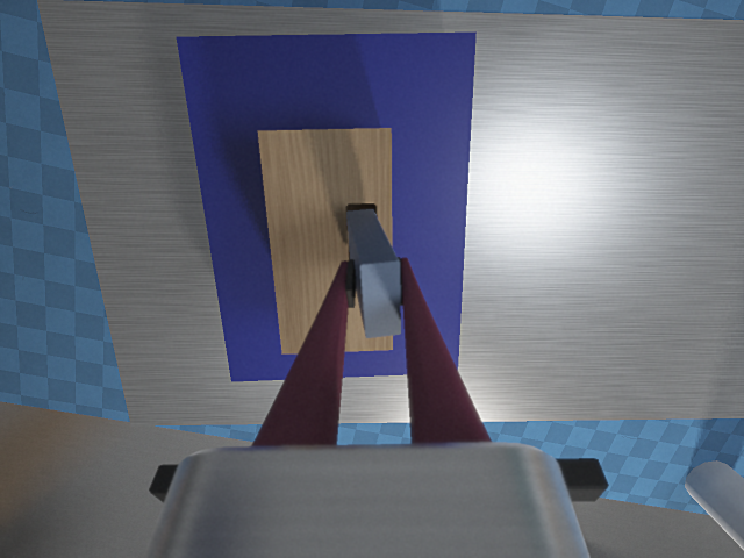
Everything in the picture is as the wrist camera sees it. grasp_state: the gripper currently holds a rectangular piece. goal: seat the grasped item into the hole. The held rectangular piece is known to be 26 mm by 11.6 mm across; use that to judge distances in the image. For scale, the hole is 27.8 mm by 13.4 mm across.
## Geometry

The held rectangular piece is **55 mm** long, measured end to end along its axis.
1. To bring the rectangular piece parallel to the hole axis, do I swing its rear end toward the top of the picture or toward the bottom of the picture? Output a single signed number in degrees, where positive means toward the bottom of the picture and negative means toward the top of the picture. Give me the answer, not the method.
-8
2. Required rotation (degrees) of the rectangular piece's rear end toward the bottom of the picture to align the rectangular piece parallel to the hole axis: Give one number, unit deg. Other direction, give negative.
-8
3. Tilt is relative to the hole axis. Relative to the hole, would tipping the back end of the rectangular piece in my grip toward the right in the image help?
No
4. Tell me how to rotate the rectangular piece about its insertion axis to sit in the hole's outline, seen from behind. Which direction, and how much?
Clockwise, 2 degrees
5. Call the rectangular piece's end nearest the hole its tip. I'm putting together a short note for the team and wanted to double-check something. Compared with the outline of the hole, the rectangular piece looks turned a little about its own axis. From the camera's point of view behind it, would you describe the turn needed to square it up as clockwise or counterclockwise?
Clockwise
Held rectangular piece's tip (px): (361, 239)
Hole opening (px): (362, 234)
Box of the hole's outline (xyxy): [346, 203, 377, 264]
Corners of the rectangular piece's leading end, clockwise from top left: (346, 211), (373, 208), (376, 264), (350, 267)
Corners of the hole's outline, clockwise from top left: (346, 204), (376, 203), (377, 263), (348, 264)
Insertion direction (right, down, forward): [-0.04, -0.31, 0.95]
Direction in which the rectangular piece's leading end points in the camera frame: [-0.14, -0.44, 0.89]
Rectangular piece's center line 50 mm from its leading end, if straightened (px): (363, 272)
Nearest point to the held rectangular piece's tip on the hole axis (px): (362, 237)
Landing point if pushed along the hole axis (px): (361, 236)
